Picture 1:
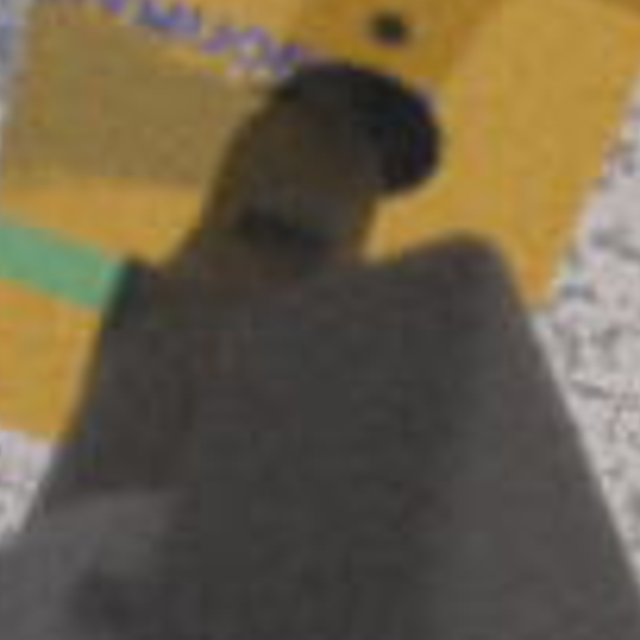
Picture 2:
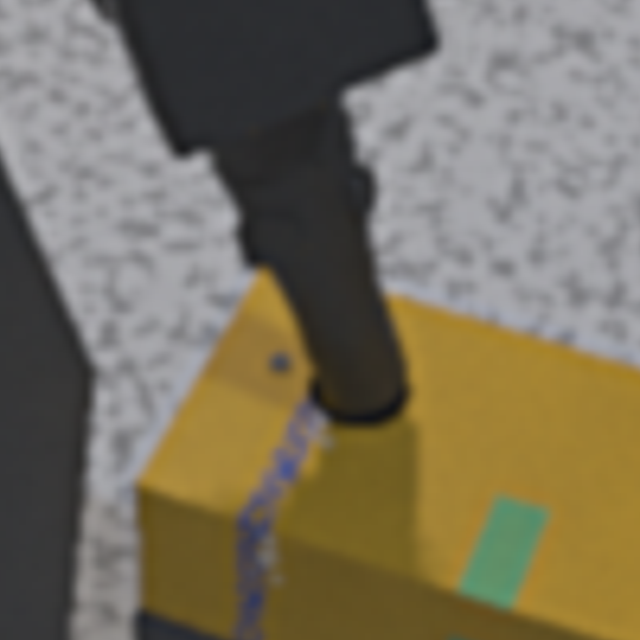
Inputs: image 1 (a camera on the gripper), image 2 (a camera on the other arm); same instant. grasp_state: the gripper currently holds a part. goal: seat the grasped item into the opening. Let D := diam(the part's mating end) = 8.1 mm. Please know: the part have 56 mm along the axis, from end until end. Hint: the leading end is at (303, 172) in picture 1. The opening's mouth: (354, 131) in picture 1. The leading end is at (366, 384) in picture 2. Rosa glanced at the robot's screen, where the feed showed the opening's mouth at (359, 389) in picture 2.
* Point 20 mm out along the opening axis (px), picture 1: (253, 416)
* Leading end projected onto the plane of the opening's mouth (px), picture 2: (363, 406)
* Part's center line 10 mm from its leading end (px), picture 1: (275, 257)
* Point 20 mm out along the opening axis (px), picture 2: (374, 225)
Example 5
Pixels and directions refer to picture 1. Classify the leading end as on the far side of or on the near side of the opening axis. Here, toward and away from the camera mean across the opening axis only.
Far side
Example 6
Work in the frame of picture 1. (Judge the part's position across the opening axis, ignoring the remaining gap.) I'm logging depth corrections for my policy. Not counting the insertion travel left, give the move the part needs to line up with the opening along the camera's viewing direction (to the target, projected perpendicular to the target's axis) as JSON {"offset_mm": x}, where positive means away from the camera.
{"offset_mm": -1.1}
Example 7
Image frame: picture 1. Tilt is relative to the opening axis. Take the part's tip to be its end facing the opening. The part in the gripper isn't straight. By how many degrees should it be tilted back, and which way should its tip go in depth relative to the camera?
20°, tip toward the camera
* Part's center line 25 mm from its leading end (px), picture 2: (284, 150)
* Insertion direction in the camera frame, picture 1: [0.15, -0.70, 0.70]
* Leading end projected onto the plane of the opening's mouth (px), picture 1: (318, 134)
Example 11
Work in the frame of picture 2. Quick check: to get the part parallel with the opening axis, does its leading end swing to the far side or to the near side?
Far side
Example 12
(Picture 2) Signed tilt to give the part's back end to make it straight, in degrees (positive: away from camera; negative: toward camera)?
-7°
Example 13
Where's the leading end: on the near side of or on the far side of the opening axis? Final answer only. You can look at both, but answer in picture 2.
Near side
